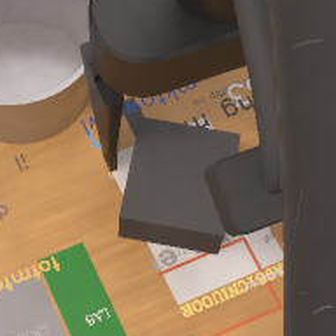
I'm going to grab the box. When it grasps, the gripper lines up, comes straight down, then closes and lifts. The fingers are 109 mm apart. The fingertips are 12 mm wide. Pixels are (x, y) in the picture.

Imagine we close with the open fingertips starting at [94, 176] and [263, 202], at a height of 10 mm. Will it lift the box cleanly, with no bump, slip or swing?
Yes.
